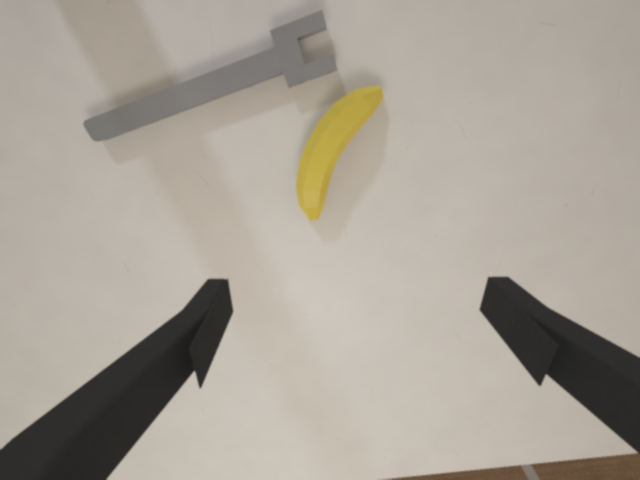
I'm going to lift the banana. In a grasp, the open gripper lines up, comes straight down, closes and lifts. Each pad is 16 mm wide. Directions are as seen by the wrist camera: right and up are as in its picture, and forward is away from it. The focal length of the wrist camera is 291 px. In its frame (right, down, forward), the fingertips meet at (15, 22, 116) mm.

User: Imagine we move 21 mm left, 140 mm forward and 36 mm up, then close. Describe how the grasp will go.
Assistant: It slips out as the fingers close.
